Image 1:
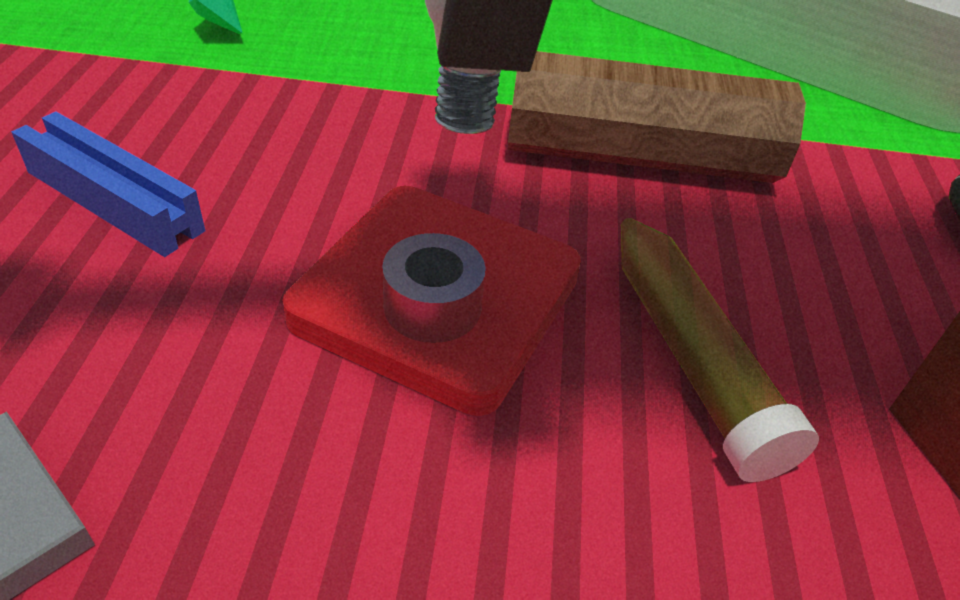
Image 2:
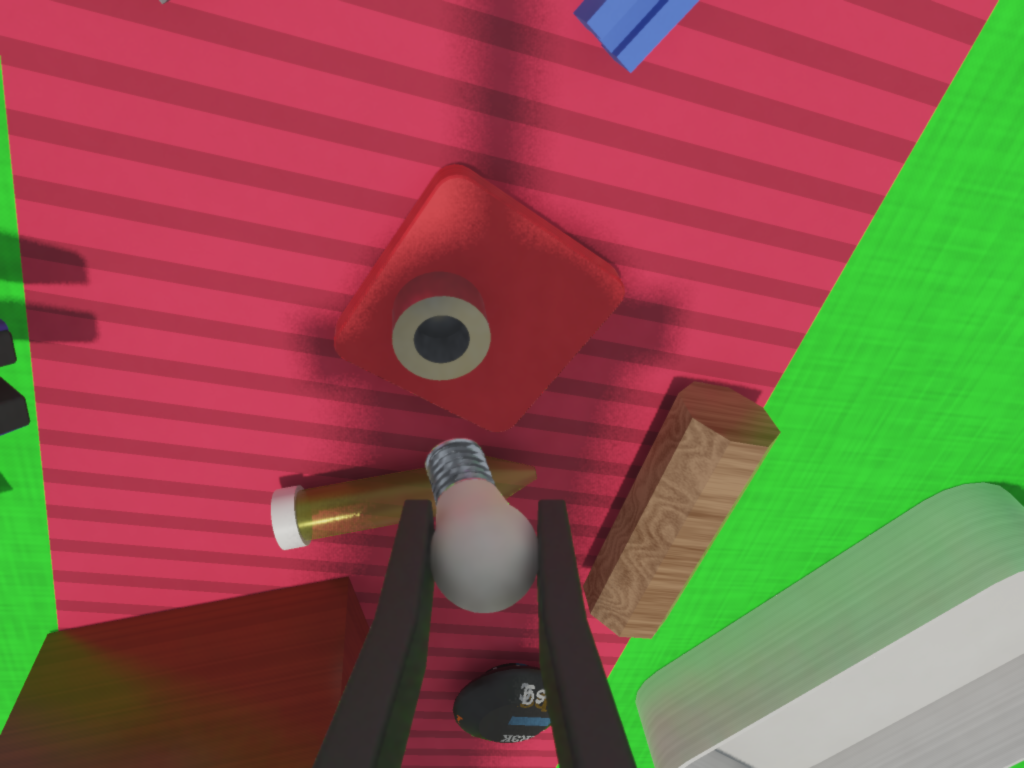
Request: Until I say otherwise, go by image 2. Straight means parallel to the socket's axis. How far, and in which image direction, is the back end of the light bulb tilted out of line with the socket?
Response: 8° to the right

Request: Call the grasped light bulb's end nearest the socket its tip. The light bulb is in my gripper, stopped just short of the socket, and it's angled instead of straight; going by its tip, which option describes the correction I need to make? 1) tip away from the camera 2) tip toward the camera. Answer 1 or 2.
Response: 1

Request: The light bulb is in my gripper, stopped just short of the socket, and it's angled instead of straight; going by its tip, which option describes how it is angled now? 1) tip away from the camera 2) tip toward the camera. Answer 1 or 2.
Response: 2

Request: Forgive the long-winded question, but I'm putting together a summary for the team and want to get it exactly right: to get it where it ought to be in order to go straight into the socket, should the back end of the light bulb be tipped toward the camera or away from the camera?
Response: Toward

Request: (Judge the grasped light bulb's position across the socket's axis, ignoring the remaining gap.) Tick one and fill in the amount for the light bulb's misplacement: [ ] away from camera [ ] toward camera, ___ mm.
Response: Away from camera, 4.8 mm

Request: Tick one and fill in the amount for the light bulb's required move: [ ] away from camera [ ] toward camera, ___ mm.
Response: Toward camera, 4.8 mm

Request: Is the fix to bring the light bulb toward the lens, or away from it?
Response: Toward the lens, 4.8 mm.
